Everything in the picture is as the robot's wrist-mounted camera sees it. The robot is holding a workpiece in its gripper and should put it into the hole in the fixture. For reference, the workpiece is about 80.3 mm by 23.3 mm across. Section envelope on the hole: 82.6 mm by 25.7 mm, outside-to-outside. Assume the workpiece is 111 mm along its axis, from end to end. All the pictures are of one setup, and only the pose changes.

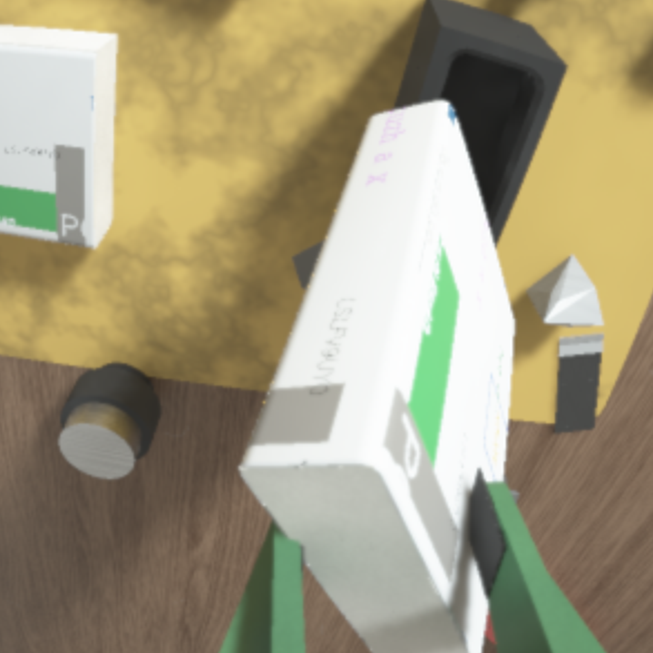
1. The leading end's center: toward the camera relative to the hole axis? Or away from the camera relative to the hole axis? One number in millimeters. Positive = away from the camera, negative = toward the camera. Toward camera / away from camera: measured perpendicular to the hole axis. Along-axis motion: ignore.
4.9
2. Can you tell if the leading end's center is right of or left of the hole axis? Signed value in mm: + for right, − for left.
-3.8
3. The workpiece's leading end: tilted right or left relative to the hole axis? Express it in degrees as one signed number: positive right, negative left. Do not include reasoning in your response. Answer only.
11
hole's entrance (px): [454, 192]
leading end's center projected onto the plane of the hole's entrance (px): [445, 209]
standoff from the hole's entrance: 13.5 mm

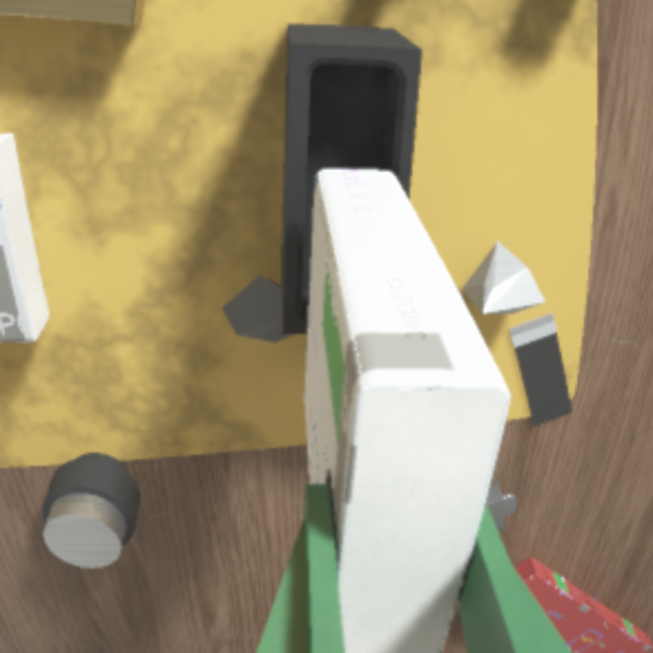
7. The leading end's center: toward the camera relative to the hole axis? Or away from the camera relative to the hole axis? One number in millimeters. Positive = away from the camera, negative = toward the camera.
26.0
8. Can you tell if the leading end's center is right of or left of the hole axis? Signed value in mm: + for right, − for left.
-6.8
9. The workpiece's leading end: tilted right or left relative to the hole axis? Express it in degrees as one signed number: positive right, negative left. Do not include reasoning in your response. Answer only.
-1
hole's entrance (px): [348, 200]
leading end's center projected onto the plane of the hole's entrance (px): [344, 280]
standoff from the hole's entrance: 12.0 mm

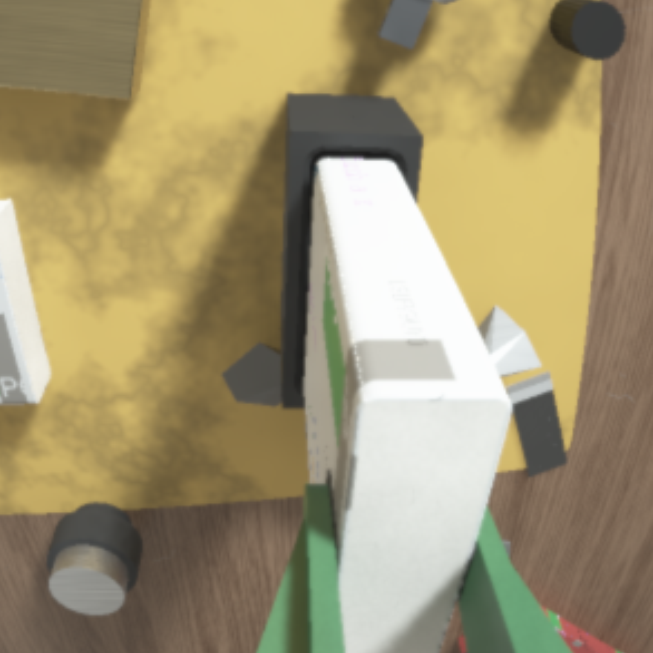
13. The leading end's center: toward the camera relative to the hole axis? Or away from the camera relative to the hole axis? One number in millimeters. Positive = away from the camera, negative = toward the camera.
0.0
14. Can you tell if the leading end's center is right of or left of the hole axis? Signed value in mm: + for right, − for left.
0.0
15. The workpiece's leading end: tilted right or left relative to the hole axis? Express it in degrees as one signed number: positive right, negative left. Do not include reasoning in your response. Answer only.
0
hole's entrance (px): [347, 284]
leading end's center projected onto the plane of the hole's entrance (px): [347, 284]
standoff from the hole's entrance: 1.6 mm

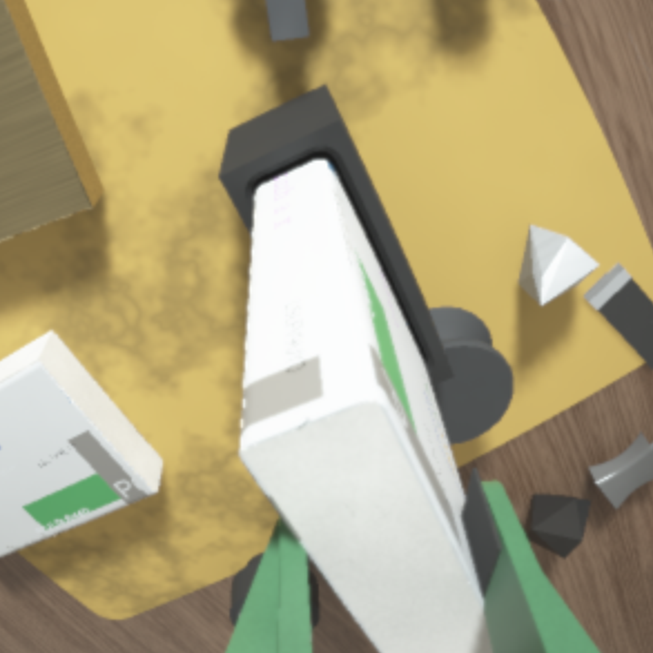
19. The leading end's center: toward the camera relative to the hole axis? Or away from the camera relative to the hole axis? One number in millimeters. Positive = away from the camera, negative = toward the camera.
0.7
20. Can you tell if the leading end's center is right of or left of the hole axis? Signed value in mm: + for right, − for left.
-0.3
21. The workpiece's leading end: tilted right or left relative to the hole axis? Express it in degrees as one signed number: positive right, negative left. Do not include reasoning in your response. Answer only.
0
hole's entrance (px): [347, 284]
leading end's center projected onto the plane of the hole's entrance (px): [346, 286]
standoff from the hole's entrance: 0.2 mm

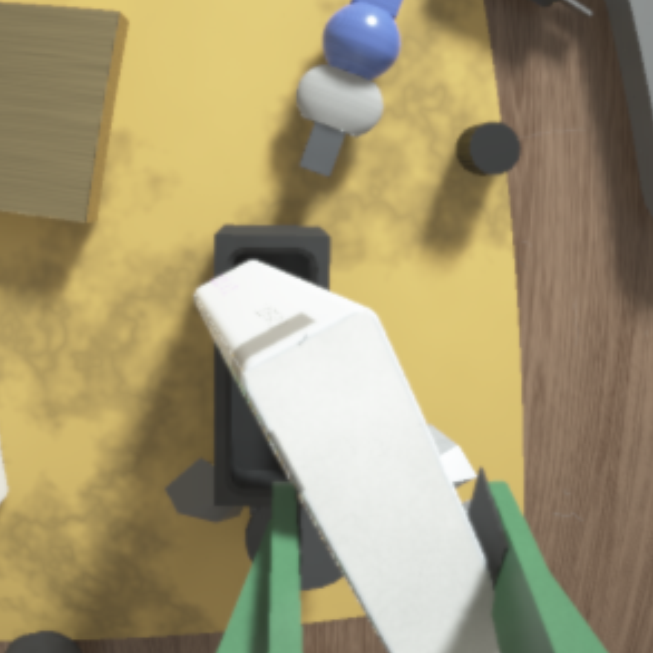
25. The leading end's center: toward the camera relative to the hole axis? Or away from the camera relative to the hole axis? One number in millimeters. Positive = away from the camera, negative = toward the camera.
-0.2
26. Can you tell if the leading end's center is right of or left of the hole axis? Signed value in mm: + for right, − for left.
3.8
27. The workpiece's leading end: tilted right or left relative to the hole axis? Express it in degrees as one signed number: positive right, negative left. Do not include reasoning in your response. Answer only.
-10
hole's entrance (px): [269, 378]
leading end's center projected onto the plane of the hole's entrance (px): [281, 377]
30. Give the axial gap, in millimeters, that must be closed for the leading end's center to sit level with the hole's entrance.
Unclear at this size: probably 5 to 30 mm. A closer look would settle it.

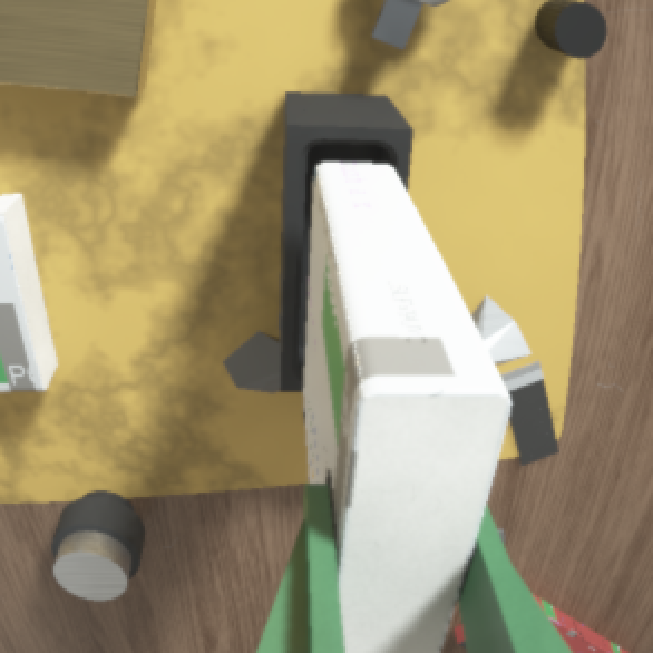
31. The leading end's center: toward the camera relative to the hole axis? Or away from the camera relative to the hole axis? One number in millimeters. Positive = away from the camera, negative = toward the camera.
0.1
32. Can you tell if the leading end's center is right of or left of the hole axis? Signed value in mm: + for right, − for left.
0.1
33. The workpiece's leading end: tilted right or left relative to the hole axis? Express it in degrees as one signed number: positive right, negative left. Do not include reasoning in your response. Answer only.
0
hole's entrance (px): [342, 271]
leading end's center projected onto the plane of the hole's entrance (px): [342, 271]
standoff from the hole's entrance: 14.2 mm

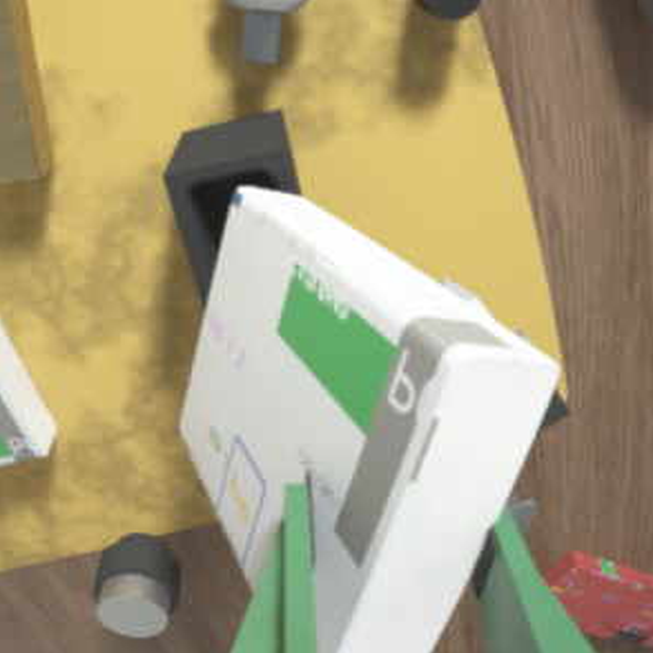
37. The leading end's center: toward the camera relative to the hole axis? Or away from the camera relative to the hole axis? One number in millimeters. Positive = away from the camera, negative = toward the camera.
-1.7
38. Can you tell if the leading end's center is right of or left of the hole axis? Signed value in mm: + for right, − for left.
-5.5
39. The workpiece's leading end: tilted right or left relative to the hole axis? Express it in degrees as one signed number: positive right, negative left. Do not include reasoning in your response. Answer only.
-19
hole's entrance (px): [259, 299]
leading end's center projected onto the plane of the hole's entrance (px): [242, 293]
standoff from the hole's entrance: 17.7 mm

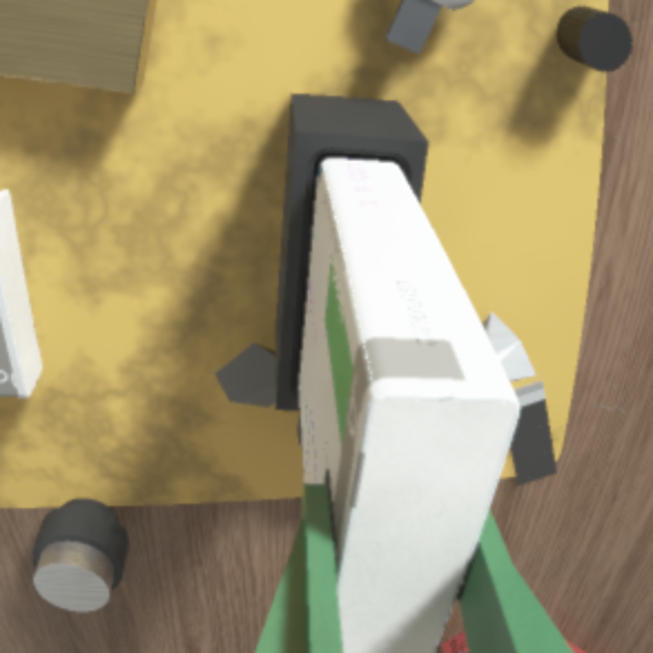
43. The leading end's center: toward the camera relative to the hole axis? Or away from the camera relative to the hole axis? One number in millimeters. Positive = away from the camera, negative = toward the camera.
-0.1
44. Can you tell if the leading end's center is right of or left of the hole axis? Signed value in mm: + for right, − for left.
0.0
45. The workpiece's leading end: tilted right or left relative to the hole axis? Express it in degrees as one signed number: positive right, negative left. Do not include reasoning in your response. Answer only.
0
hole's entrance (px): [346, 287]
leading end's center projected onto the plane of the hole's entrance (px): [346, 287]
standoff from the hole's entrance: 0.4 mm
